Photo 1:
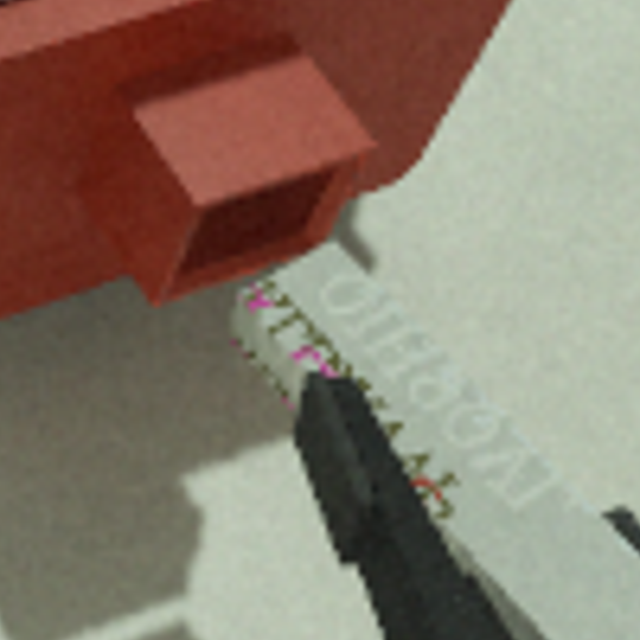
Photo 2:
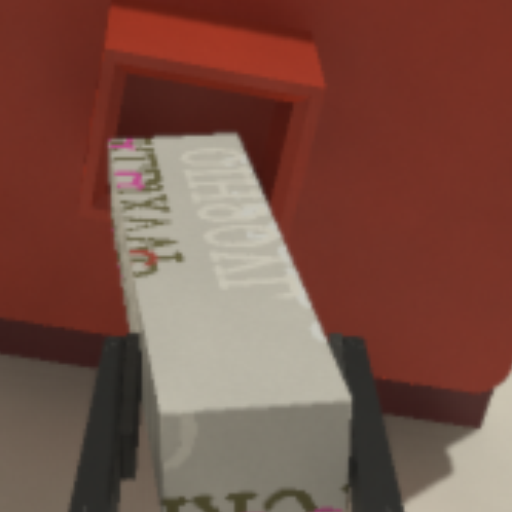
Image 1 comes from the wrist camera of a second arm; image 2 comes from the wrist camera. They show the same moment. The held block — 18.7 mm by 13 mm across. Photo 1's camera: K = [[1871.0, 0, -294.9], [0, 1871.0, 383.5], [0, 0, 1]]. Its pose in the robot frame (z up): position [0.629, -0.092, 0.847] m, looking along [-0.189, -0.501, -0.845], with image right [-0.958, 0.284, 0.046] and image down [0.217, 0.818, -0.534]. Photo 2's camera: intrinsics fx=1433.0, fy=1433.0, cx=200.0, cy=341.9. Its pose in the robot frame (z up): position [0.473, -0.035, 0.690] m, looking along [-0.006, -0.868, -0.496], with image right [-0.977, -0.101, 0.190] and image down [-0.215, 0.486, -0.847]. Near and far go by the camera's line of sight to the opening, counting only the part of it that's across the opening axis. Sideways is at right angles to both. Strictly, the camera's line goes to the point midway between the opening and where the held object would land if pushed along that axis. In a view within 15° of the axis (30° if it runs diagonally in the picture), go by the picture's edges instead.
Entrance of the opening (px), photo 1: [262, 228]
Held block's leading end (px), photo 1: [280, 289]
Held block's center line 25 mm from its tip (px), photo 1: [384, 400]
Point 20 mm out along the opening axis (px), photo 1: [329, 322]
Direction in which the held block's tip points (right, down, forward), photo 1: [-0.48, -0.71, 0.51]
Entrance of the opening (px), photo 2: [198, 153]
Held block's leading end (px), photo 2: [173, 178]
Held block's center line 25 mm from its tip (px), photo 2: [193, 246]
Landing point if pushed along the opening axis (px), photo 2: [173, 147]
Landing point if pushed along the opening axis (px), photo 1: [242, 234]
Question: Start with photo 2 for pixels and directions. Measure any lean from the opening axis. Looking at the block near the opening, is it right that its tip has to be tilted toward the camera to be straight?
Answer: Yes
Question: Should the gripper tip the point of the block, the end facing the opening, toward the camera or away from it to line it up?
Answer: Toward the camera
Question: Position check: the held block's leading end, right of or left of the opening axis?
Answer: Left
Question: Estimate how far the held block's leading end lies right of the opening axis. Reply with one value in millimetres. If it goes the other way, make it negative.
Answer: -3.8
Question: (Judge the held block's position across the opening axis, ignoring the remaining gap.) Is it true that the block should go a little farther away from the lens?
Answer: Yes
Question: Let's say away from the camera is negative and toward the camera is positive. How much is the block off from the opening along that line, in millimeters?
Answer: +1.1 mm
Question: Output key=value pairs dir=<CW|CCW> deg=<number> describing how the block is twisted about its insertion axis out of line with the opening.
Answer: dir=CCW deg=11
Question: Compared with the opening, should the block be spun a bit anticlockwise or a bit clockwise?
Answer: clockwise
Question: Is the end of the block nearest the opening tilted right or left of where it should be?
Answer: left
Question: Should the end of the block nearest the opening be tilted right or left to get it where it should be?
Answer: right
